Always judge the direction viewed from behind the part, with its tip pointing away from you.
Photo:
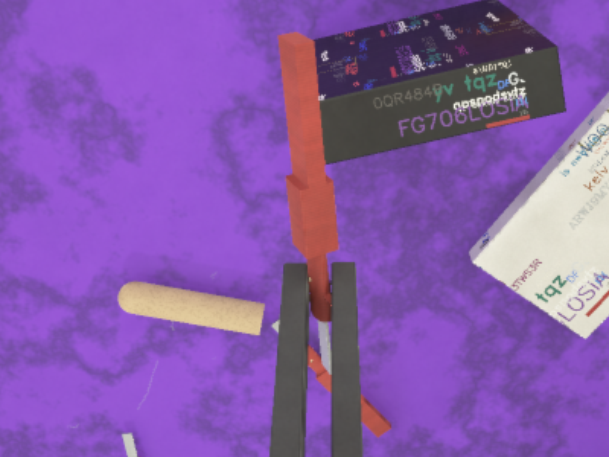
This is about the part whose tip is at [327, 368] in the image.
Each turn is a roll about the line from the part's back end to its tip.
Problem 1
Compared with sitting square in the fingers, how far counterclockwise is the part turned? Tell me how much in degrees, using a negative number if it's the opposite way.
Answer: 25
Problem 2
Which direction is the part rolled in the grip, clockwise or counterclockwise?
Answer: counterclockwise
